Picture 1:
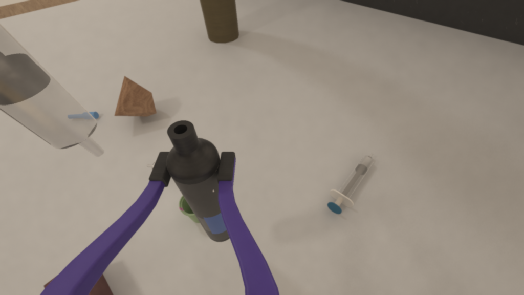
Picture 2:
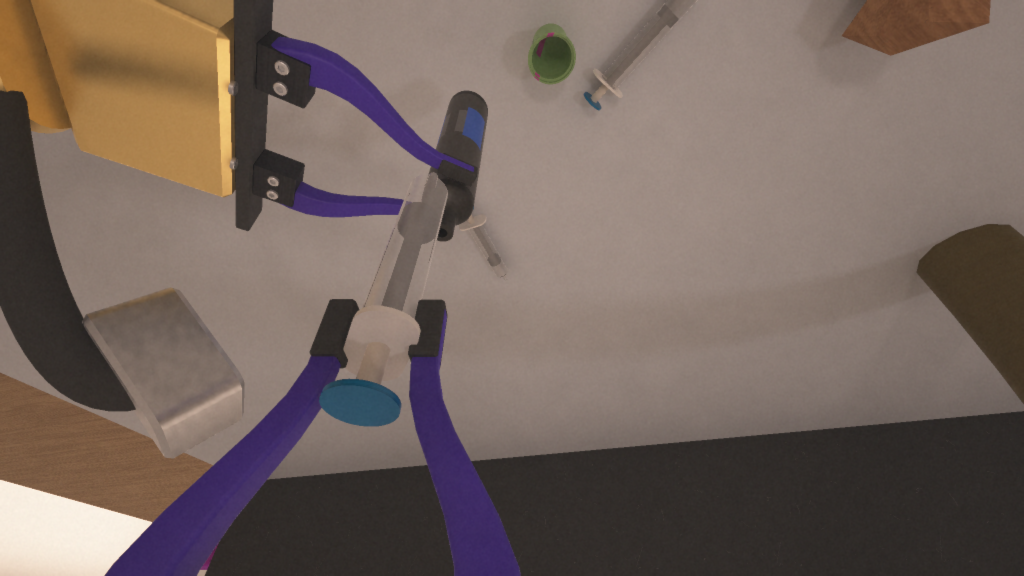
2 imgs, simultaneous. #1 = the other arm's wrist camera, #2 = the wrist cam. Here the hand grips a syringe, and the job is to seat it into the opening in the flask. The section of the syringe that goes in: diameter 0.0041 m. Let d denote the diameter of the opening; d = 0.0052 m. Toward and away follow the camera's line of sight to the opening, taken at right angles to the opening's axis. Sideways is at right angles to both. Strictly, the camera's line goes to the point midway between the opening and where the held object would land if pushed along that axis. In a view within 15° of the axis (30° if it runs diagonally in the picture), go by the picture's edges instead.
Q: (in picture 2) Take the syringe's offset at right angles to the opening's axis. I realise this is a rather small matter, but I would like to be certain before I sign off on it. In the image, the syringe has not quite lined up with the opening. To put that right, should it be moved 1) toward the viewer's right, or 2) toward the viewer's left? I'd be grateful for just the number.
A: 1
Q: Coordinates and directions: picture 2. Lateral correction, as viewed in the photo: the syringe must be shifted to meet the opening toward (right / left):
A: Right
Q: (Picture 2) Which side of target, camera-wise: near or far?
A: Near.
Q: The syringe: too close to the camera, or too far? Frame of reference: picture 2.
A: Too close
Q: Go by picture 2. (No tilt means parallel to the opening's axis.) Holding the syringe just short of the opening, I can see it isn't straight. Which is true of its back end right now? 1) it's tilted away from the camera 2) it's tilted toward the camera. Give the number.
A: 2
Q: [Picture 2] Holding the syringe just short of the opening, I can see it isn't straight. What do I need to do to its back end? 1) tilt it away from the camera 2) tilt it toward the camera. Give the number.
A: 1
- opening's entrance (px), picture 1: (180, 129)
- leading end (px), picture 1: (99, 153)
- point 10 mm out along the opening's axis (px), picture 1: (172, 109)
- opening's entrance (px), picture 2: (441, 232)
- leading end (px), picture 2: (433, 176)
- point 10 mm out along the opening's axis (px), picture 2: (437, 249)
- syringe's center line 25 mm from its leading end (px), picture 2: (421, 213)
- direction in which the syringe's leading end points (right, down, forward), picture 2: [0.02, -0.69, 0.72]
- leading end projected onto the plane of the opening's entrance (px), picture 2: (433, 175)
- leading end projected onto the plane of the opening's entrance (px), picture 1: (99, 153)
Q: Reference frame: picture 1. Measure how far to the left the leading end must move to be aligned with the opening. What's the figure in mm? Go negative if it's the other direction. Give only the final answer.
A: -27.3
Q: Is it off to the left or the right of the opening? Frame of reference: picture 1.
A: left
